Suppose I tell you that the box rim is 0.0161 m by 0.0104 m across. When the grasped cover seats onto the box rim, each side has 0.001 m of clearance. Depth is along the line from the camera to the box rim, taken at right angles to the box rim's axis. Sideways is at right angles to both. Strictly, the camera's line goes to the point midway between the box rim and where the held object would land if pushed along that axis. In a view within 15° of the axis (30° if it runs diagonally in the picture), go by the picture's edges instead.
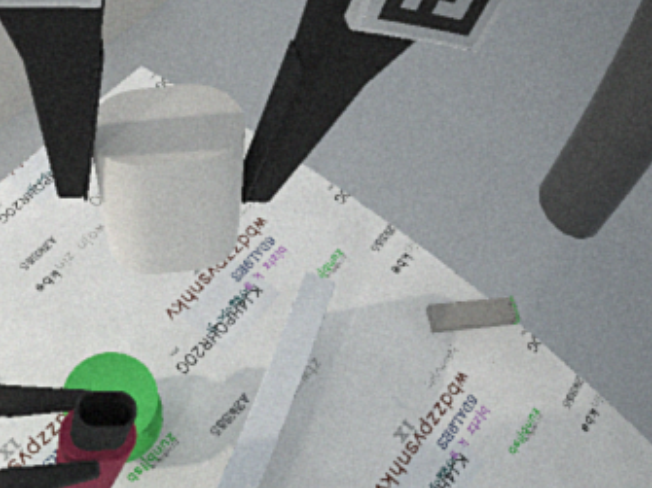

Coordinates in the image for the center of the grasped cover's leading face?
(172, 234)
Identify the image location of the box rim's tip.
(106, 409)
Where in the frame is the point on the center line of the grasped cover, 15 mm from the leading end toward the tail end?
(169, 171)
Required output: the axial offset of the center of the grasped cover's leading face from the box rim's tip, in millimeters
72
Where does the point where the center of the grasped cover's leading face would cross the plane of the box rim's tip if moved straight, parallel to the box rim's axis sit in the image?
(121, 384)
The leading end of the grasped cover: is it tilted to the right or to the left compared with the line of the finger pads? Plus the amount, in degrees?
11° right
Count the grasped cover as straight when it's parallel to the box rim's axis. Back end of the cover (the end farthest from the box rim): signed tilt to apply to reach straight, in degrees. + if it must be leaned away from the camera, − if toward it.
-2°
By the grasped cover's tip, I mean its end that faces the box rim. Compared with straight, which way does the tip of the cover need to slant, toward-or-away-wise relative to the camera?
Away from the camera
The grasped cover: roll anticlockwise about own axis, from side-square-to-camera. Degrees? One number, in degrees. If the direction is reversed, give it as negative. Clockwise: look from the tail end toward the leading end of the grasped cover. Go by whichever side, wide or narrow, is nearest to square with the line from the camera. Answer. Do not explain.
5
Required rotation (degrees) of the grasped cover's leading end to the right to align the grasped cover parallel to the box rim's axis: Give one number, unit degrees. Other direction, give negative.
-13
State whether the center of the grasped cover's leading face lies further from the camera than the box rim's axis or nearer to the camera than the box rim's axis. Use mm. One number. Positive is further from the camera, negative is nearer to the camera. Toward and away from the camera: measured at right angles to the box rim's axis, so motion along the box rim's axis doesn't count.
8
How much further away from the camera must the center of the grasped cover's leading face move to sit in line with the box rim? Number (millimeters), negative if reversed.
-8
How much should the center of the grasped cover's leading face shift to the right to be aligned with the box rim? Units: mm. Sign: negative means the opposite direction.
-2
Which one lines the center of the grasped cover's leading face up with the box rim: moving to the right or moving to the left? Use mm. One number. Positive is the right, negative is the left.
-2
